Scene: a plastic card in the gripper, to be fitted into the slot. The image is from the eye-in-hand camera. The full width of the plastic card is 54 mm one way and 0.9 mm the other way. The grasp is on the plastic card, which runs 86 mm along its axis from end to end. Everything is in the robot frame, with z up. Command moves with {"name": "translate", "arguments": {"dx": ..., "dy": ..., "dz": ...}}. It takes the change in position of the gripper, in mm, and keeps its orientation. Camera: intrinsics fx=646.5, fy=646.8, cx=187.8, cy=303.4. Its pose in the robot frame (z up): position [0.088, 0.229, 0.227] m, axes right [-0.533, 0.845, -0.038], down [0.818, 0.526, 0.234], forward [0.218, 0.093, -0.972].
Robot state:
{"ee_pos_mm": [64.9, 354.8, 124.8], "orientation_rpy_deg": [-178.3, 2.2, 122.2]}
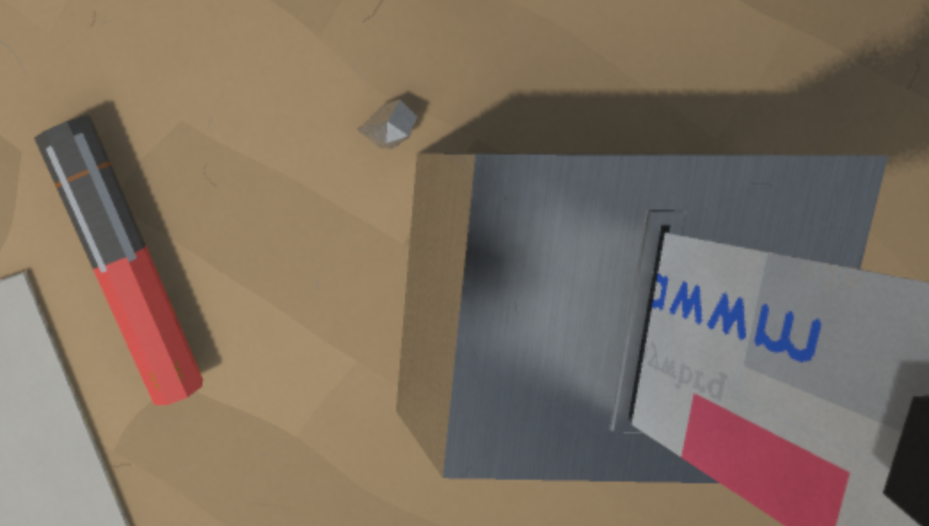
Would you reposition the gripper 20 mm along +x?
{"name": "translate", "arguments": {"dx": 20.0, "dy": 0.0, "dz": 0.0}}

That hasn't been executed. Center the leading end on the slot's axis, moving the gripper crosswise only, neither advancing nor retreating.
{"name": "translate", "arguments": {"dx": -1.4, "dy": 0.1, "dz": 0.0}}
